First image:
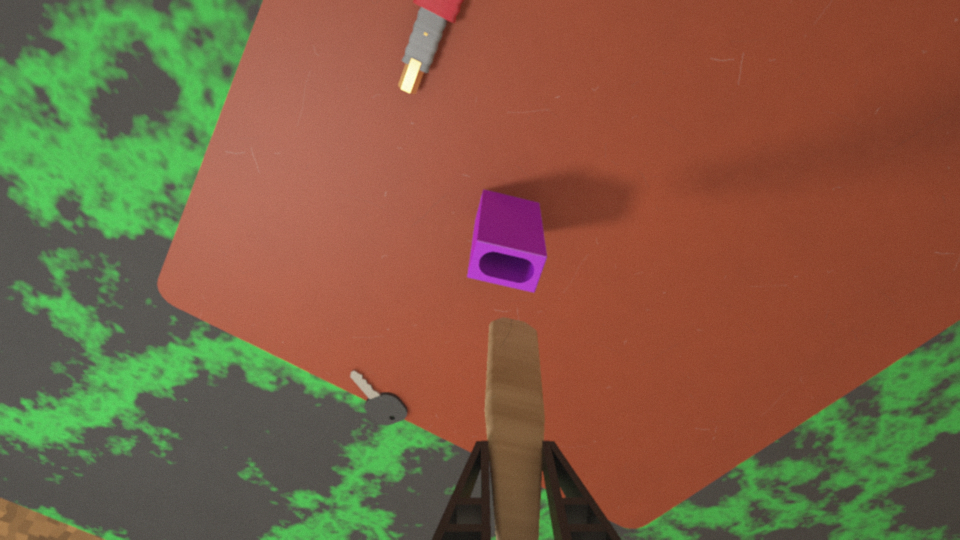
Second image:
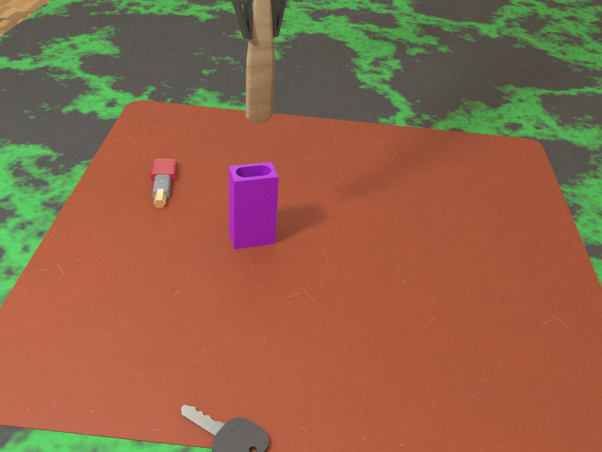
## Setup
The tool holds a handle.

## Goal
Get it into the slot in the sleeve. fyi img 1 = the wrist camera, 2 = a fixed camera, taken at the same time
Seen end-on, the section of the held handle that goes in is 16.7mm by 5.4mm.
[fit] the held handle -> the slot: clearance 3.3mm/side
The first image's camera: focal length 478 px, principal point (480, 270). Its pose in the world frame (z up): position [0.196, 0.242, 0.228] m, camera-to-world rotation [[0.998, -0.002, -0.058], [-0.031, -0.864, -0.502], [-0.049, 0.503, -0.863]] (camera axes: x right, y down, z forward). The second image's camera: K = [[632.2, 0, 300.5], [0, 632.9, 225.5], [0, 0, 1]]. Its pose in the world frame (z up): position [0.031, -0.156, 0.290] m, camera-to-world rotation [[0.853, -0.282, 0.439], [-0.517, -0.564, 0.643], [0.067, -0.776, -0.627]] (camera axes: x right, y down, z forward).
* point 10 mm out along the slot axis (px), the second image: (253, 158)
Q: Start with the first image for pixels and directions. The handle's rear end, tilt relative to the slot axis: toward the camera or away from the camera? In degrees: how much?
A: 0°
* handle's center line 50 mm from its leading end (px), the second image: (261, 43)
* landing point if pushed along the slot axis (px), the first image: (512, 270)
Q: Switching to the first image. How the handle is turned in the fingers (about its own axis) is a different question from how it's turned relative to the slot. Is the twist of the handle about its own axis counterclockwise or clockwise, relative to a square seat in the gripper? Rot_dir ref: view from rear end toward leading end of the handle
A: clockwise
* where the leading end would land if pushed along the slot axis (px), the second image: (257, 171)
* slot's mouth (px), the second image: (253, 171)
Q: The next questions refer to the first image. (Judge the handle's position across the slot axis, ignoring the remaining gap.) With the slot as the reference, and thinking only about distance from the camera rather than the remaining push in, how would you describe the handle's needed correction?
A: Closer to the camera
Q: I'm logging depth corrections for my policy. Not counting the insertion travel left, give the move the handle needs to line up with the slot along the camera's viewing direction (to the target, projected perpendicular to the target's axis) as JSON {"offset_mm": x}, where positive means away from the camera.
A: {"offset_mm": -1.2}
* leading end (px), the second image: (259, 121)
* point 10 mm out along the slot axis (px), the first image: (506, 280)
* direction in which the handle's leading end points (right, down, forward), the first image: [0.05, -0.50, 0.86]
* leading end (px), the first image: (513, 323)
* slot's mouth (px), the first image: (506, 267)
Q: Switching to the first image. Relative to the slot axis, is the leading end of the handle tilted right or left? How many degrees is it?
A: 0°
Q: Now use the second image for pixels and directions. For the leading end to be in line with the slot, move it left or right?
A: left
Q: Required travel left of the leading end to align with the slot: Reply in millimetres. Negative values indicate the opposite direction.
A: 2.6
